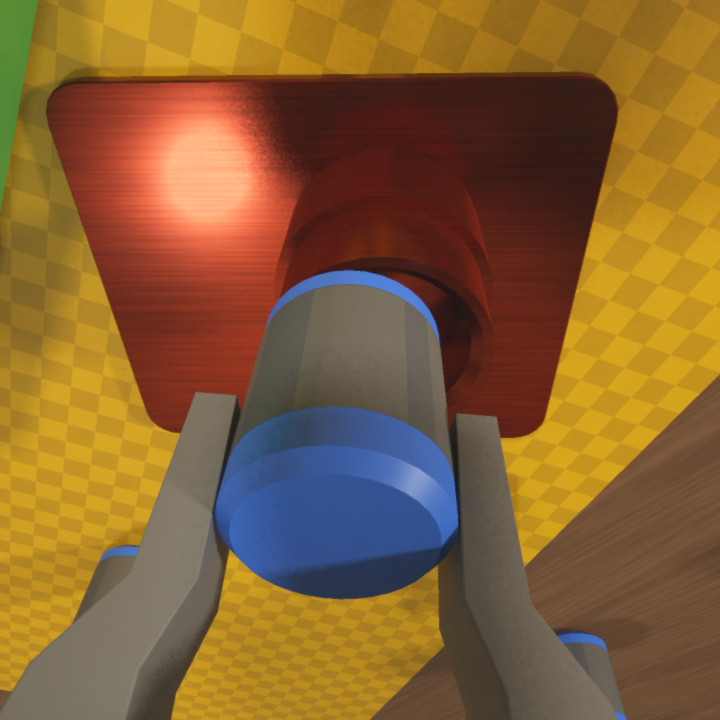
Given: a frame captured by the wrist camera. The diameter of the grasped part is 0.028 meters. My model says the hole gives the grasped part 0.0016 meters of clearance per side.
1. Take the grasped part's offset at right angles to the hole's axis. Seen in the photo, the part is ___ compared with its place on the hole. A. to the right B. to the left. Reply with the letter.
B
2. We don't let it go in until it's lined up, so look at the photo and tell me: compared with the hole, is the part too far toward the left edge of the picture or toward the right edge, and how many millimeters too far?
Toward the left edge, 5.0 mm
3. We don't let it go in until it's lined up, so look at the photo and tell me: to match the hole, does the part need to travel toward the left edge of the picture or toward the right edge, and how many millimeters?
Toward the right edge, 5.0 mm
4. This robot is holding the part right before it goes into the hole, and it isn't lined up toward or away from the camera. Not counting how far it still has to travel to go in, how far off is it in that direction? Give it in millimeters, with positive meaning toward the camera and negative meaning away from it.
+5.3 mm
